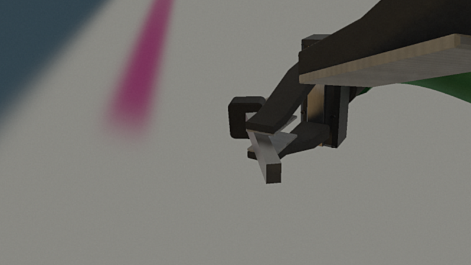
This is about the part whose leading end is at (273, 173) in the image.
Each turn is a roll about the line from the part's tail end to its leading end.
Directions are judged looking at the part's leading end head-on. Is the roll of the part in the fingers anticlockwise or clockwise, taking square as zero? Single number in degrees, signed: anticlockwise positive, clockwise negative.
-2

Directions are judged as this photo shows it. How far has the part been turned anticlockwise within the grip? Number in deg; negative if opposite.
-2
